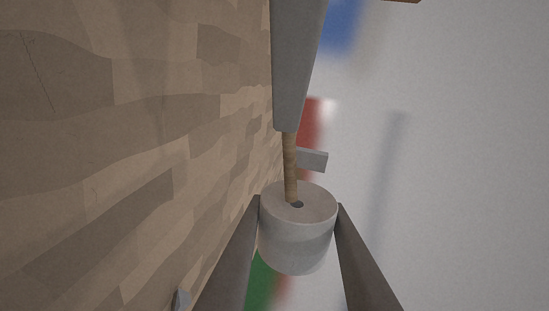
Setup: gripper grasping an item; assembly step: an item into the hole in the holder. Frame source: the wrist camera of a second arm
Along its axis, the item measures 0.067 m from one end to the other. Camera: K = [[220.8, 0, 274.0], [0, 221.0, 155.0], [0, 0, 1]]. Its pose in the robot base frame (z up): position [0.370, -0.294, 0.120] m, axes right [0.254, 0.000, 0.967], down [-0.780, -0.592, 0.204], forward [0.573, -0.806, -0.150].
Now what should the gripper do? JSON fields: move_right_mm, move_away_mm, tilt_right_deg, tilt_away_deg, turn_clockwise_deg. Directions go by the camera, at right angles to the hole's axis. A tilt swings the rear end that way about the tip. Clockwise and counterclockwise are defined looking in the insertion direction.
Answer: {"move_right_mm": 2.9, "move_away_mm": -1.3, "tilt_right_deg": 8, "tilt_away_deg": 0, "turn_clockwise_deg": 0}

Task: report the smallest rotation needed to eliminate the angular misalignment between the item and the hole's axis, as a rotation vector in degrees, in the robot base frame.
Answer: [7, -4, 0]

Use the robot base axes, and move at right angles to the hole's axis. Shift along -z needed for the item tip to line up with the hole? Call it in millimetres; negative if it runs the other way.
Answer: -3.0

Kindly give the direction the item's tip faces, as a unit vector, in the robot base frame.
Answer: [-0.50, -0.85, 0.19]
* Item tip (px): (291, 200)
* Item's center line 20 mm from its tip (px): (289, 164)
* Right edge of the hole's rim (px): (303, 204)
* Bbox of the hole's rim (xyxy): [289, 199, 303, 208]
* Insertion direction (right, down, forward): [-0.08, 0.92, 0.39]
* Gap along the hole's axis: 0.5 mm
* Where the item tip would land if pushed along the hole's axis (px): (291, 201)
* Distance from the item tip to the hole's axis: 3.2 mm
